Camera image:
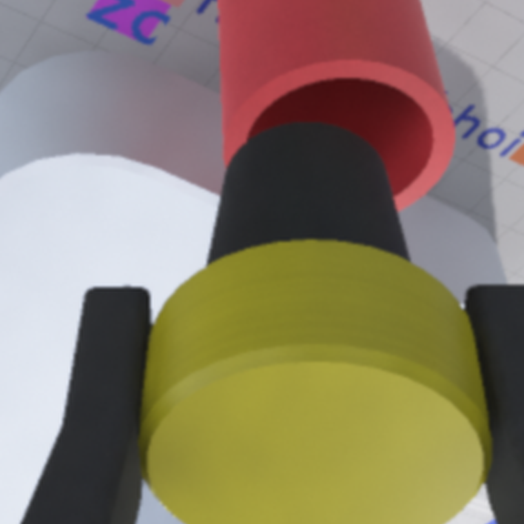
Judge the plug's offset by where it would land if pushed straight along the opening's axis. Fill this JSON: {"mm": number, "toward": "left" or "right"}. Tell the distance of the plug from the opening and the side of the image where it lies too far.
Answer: {"mm": 5, "toward": "left"}
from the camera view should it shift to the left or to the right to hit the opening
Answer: to the right
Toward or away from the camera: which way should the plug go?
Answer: Away from the camera
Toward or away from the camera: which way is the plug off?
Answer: Toward the camera
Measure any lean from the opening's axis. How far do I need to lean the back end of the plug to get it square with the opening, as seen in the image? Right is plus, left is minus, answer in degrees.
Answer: 3°
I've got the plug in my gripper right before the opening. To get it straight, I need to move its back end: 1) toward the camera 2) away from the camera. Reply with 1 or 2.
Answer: 2
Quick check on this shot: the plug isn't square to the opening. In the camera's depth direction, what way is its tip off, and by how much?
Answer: Away from the camera, 4°
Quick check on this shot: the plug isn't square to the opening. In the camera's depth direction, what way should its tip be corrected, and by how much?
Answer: Toward the camera, 4°
